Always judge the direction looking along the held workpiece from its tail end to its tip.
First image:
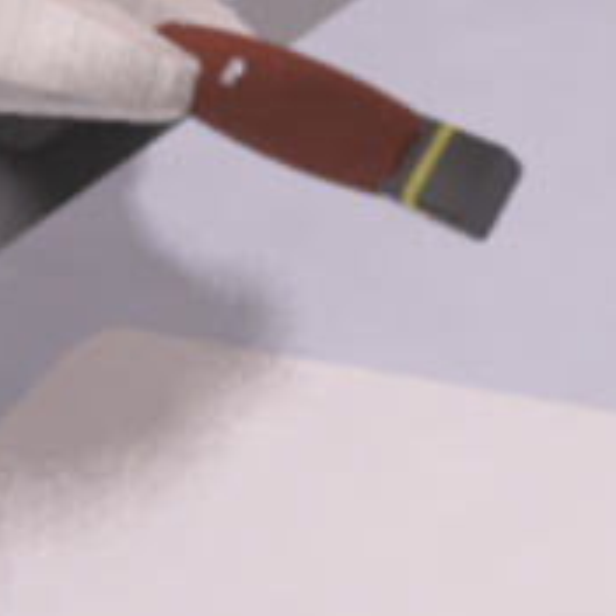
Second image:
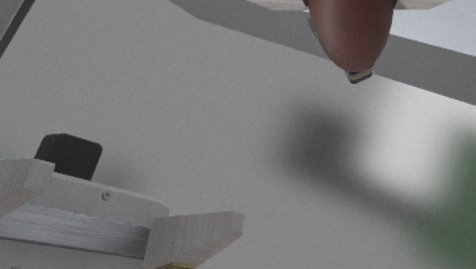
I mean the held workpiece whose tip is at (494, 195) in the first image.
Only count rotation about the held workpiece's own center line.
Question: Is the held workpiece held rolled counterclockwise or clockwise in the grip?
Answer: counterclockwise
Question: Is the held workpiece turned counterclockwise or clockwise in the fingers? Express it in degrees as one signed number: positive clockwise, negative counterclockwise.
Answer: -24
